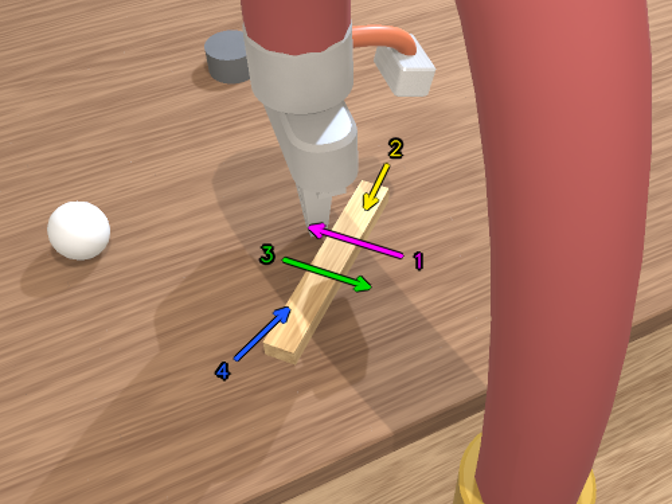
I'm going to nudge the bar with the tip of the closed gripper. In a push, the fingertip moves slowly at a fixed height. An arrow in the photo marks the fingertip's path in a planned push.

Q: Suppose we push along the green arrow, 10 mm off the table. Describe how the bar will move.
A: It slides, and turns counterclockwise by about 35° (seen from above).
